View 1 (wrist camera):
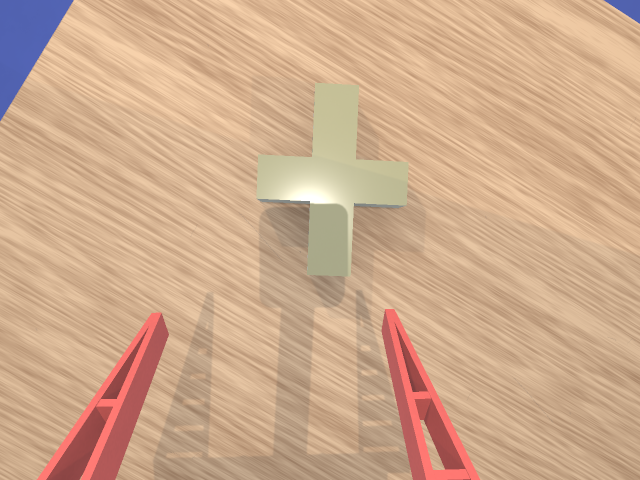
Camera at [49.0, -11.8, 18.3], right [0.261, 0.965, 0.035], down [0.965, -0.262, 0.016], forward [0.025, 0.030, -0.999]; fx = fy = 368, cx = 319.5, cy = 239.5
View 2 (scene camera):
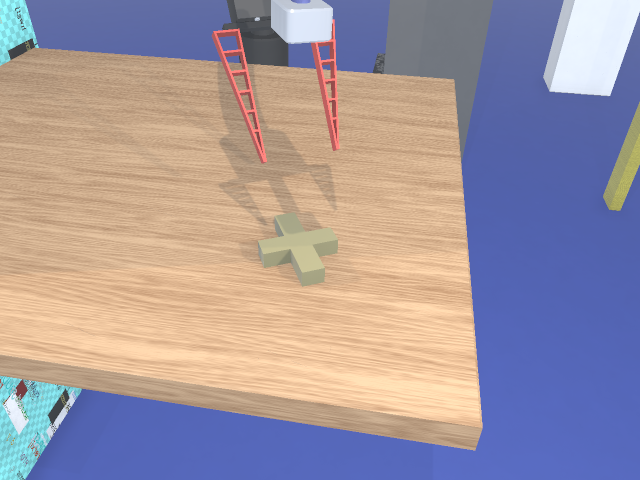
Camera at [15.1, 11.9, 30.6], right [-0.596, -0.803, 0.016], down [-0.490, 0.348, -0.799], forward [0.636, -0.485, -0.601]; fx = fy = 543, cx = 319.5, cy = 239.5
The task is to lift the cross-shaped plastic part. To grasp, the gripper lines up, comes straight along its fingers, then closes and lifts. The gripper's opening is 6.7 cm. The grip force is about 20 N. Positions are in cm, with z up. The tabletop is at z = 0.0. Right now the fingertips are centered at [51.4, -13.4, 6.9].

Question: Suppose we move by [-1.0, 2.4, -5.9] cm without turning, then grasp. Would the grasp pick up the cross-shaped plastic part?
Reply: Yes.

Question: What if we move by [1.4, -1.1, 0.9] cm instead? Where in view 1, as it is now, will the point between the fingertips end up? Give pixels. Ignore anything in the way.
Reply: [249, 387]

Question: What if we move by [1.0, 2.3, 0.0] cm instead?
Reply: [353, 332]

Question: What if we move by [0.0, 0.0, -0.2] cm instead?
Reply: [276, 320]

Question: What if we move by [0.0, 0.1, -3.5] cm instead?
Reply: [284, 300]
